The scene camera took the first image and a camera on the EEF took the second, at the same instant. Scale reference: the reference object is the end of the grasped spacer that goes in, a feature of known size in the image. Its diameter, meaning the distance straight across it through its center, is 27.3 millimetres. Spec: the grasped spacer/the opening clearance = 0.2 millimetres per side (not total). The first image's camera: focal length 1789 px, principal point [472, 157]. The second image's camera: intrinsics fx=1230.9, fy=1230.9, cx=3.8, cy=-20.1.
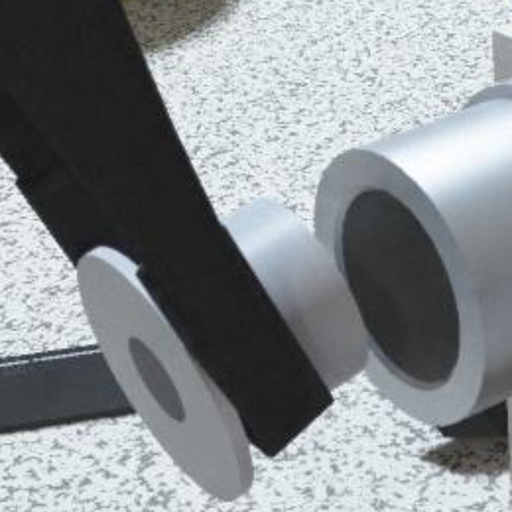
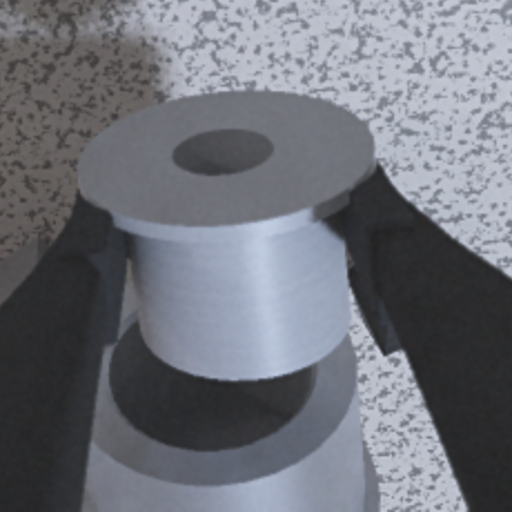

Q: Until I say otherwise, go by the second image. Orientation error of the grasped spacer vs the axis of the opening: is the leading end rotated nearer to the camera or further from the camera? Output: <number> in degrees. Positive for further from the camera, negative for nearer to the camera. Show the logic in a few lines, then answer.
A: Leading end at [243, 314]
20 mm back along its center line: [225, 178]
If it were straight, that would be at [229, 196]
The difference has a component of 21.0 px further from the camera
At about 5.22 px/mm, that's 21.0 / 5.22 = 4.0 mm
Its tail end leans asin(4.0 / 20) = 12° that way, so its leading end points nearer to the camera
Final answer: -12

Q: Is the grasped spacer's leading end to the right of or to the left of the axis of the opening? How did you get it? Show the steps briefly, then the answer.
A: Leading end at [243, 314], opening at [207, 362]
Gap along the axis ≈ 10.4 mm
Pushed straight in, it lands at [250, 370]
Its miss has a component of 41.6 px to the right
Scale that way ≈ 7.42 px/mm
Offset = 41.6 / 7.42 = 5.6 mm
Final answer: Right

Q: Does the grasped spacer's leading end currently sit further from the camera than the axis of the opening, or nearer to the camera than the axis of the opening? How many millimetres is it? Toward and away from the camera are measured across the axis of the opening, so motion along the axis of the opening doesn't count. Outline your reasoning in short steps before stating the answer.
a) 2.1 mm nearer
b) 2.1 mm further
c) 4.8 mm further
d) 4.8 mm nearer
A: The second image: leading end at [243, 314], opening at [207, 362]
The first image: leading end at [305, 286], opening at [394, 288]
Let g be the gap along the axis, d the offset away from the second image's camera, and s the offset to the right in the second image
s ≈ 5.6 mm
In the second image it looks 5.5 mm out along the axis: 0.68 g + 0.73 d - 0.02 s = 5.5
In the first image it looks -4.8 mm across the axis (down is positive): 0.84 d - 0.54 s = -4.8
Solving: g = 10.5 mm, d = -2.1 mm
Final answer: a
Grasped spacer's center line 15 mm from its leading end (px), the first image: [213, 344]
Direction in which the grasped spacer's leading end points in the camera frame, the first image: [0.76, -0.47, 0.45]
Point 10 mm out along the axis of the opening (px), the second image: [199, 309]
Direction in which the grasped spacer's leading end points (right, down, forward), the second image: [0.17, 0.94, 0.30]
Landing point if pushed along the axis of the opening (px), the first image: [369, 261]

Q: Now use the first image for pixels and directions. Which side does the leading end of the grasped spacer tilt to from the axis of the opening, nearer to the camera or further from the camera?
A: Nearer

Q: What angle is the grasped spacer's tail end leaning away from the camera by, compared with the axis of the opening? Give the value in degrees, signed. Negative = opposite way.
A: 6

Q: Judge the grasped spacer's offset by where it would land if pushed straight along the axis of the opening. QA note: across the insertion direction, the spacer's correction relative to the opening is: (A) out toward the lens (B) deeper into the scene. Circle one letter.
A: A

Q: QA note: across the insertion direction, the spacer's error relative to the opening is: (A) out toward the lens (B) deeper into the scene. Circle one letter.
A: B
